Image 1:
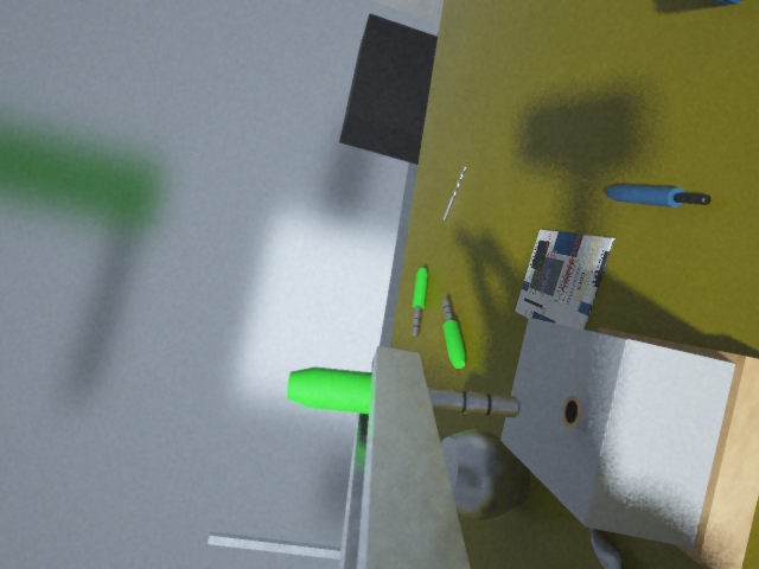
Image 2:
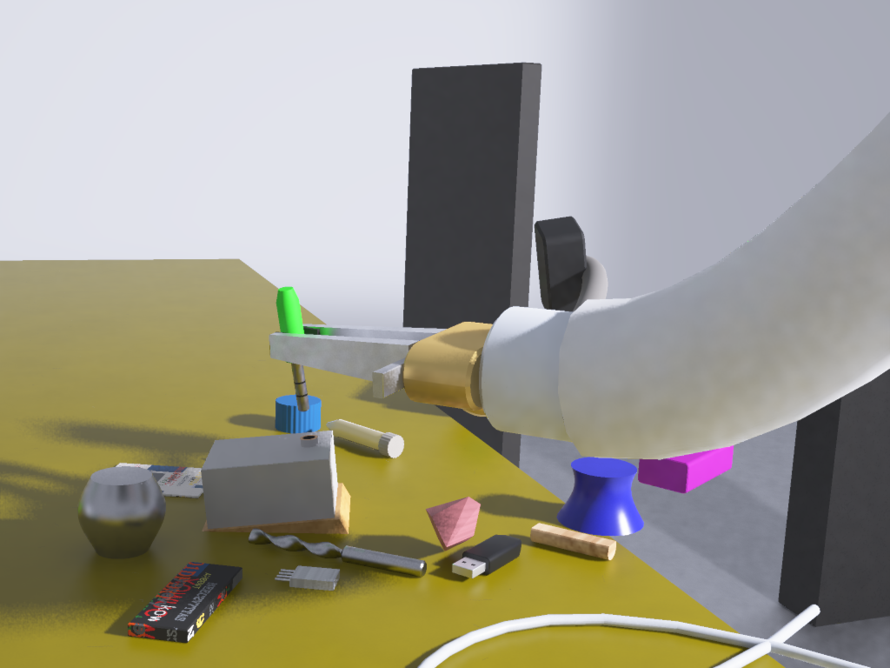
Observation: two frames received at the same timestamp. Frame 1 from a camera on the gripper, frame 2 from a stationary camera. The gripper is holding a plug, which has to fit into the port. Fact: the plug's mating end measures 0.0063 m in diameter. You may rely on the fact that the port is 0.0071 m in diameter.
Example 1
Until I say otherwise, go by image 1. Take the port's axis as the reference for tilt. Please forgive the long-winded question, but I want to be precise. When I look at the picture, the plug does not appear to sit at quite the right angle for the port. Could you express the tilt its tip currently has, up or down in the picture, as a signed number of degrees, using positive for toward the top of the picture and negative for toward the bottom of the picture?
+6°
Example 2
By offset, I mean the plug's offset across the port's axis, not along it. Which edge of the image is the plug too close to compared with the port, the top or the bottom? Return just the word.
bottom
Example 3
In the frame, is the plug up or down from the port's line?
It's down from the line in the frame.
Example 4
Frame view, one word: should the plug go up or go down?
up
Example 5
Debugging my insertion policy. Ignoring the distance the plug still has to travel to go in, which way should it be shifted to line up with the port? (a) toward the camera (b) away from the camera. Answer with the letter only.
a
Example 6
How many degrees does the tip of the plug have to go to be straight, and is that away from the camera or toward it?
3°, away from the camera
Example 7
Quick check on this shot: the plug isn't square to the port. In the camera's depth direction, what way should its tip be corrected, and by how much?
Away from the camera, 3°
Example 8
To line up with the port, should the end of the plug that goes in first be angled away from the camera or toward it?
away
